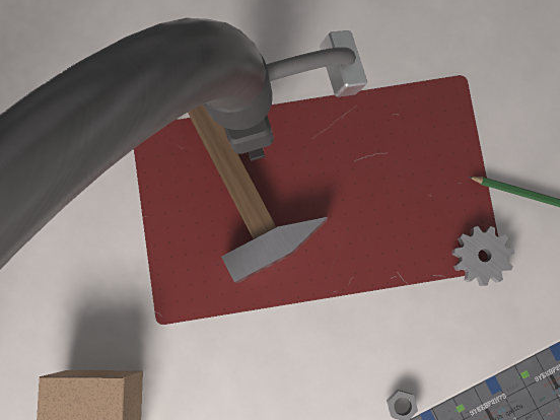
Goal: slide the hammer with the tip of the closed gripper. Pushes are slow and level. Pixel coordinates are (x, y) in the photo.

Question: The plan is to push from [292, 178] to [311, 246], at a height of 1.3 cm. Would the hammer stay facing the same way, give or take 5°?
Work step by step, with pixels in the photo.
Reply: In the photo, it goes mostly down.
The center of mass is at [265, 241].
The push's line passes right of the center of mass.
Pushing down, right of the center of mass, turns it clockwise.
Answer: No
